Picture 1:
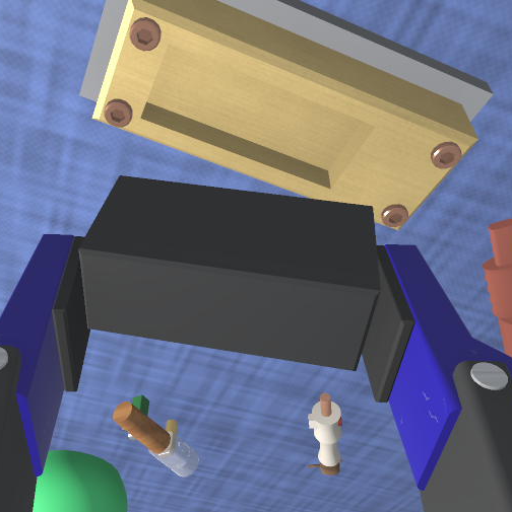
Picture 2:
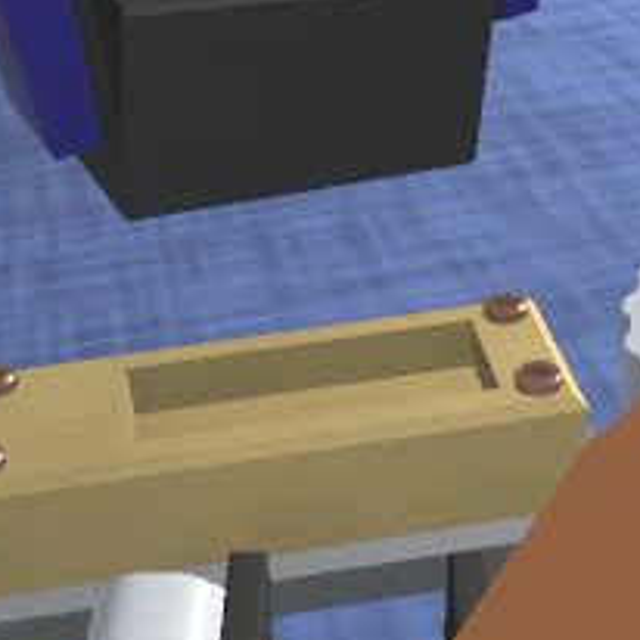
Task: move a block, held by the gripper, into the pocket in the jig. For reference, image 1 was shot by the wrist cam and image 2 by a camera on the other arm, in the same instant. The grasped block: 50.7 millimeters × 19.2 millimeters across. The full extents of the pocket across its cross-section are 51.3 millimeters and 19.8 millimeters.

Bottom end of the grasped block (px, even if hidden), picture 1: [239, 228]
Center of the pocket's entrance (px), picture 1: [256, 122]
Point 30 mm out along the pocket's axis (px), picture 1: [257, 202]
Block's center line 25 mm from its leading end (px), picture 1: [221, 305]
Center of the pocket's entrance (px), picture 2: [306, 378]
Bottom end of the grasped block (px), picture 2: [279, 163]
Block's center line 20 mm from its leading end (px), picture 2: [285, 21]
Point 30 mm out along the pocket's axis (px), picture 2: [281, 183]
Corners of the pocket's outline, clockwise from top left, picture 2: [125, 368], [471, 319], [500, 388], [123, 443]
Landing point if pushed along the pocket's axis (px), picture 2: [303, 349]
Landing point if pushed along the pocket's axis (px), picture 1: [240, 149]

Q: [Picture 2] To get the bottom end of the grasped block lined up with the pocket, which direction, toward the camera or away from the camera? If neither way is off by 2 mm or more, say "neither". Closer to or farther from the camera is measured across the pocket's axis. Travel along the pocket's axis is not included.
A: Toward

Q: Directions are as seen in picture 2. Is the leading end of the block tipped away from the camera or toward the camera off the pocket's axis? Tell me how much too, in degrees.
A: Away, 4°

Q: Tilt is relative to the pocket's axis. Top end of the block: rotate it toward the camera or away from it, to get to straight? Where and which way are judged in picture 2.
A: Away

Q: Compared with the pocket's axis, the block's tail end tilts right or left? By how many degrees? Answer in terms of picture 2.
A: Right, 9°

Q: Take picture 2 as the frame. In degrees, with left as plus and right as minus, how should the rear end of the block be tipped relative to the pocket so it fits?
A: +9°

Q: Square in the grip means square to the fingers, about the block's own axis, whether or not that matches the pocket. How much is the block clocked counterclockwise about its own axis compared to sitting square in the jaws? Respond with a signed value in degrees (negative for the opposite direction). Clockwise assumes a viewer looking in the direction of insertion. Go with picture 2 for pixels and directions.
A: -1

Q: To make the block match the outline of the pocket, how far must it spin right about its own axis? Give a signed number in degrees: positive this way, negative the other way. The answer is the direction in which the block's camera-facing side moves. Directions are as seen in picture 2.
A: -20

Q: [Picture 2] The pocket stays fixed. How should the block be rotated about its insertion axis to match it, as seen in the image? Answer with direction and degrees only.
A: clockwise 20 degrees

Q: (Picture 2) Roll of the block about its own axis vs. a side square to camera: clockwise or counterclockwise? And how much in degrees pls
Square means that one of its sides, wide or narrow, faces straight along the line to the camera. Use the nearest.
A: Counterclockwise, 26°
